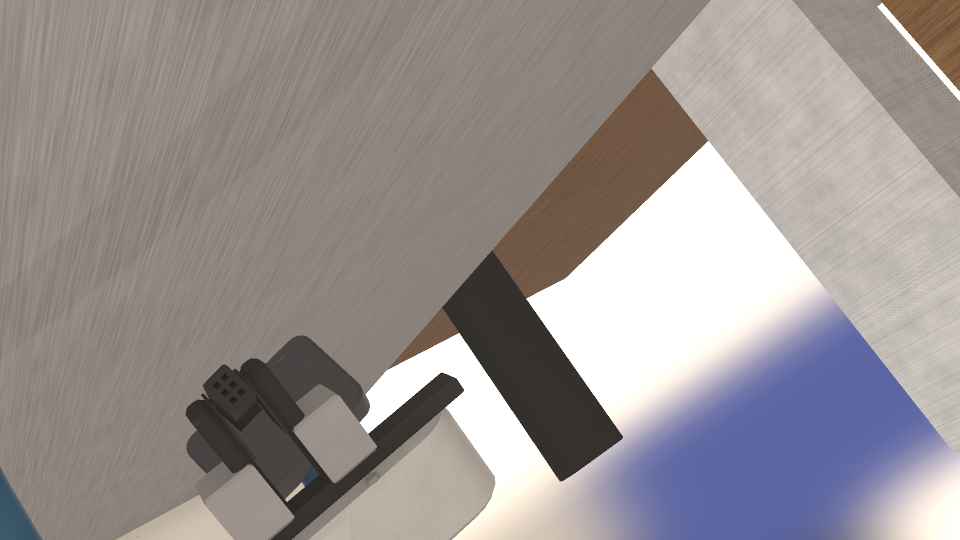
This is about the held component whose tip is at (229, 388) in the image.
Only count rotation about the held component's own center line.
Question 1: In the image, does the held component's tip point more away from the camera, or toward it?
Toward
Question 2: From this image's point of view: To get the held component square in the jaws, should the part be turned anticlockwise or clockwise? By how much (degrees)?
Clockwise, 8 degrees
